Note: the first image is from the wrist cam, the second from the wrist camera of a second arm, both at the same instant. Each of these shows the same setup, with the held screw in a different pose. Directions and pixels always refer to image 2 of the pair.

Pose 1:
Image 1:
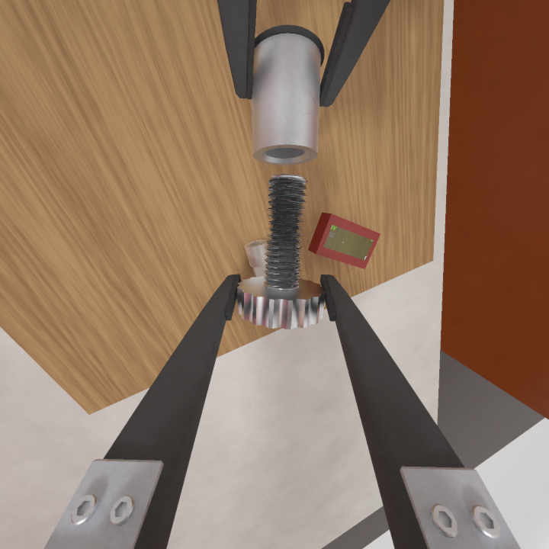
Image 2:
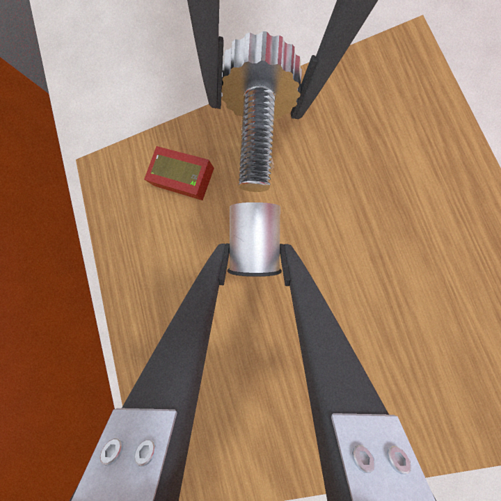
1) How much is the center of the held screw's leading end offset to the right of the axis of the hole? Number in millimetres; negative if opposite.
-1
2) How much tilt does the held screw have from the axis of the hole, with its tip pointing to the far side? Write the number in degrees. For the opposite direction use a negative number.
-1
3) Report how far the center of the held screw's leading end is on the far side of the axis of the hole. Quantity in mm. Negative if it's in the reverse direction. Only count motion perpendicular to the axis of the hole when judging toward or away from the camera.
-4
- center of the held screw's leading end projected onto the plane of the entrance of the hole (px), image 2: (254, 206)

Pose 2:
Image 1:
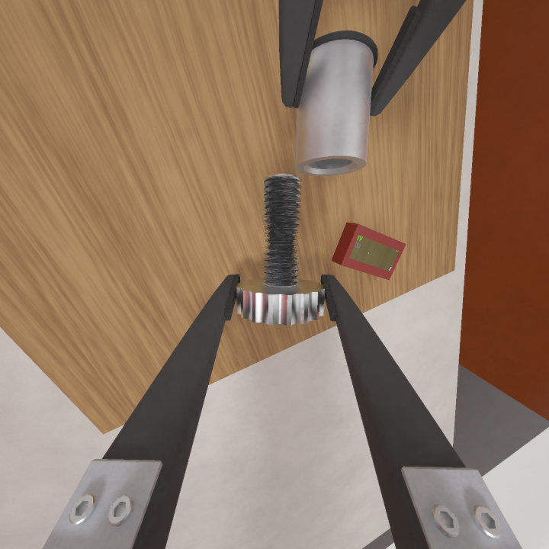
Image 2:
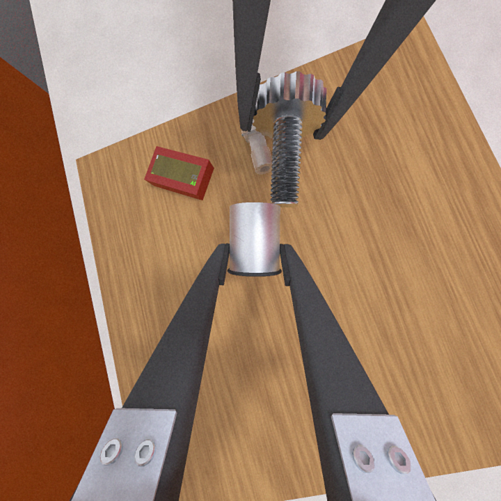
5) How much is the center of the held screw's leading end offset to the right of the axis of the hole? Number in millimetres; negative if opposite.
19
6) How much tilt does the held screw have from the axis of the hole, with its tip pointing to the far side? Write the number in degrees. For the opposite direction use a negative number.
2
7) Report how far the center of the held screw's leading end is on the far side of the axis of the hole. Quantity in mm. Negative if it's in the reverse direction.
13
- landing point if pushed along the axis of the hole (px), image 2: (283, 210)

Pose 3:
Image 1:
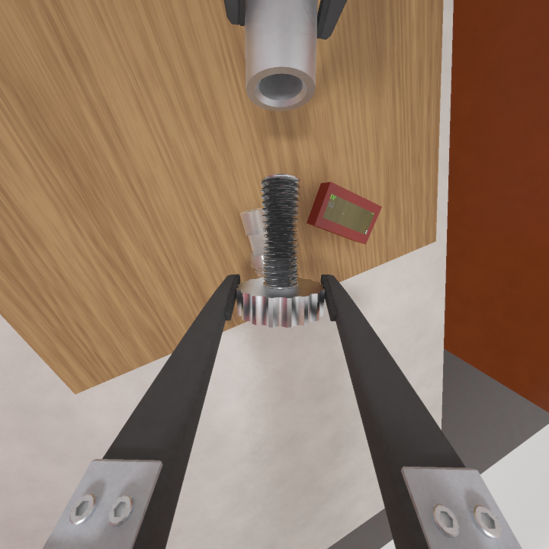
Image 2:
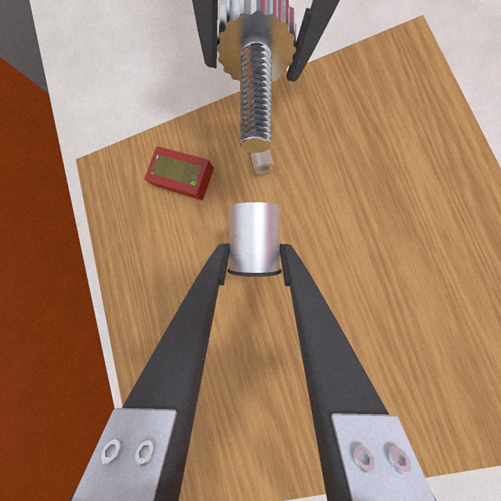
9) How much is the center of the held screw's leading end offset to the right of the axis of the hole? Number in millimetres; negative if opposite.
0
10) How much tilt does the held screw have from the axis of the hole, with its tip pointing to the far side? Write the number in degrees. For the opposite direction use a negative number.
0
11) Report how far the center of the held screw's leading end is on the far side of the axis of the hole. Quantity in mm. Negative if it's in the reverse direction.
0
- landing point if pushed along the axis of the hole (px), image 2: (254, 207)

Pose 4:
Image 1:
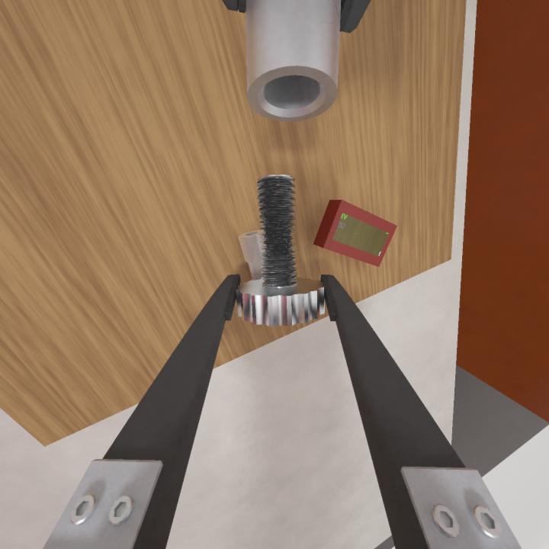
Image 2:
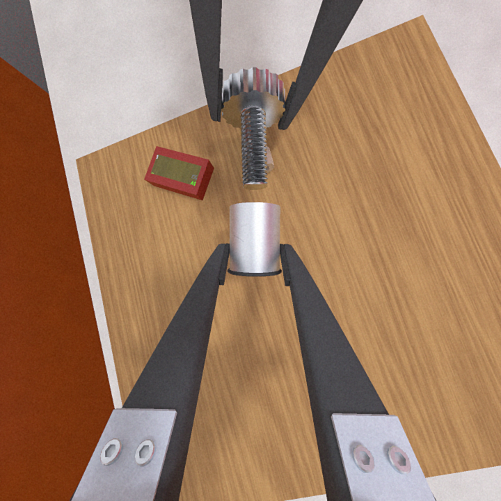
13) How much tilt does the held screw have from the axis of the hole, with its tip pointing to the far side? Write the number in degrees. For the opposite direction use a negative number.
1
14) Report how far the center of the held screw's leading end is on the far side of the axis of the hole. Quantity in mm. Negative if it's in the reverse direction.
29
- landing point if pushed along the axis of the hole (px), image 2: (254, 213)

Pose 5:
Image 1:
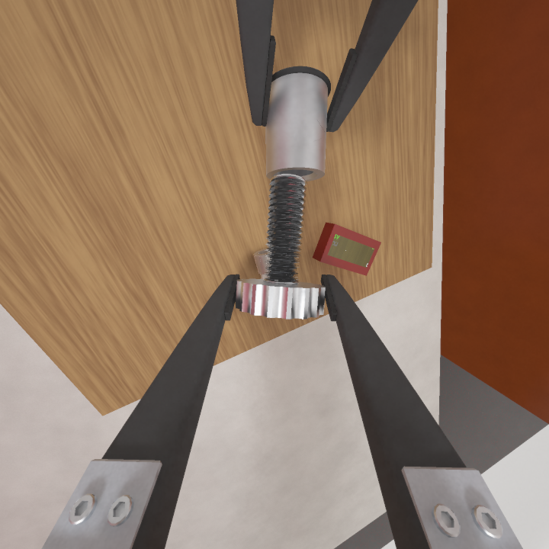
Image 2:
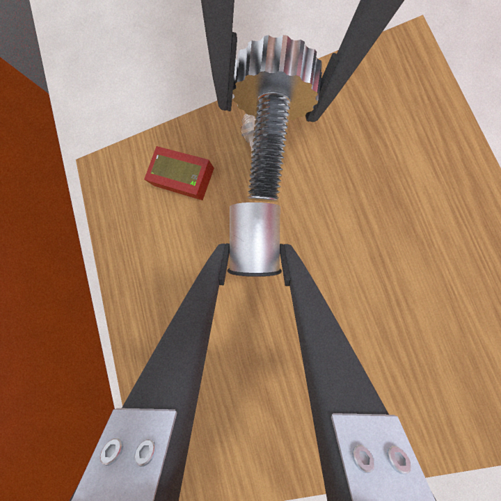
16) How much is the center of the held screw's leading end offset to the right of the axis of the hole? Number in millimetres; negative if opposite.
5
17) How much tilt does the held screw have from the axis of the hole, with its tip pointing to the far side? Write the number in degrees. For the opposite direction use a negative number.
7
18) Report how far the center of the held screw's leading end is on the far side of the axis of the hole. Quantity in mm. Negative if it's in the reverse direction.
-4
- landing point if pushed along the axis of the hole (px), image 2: (262, 206)
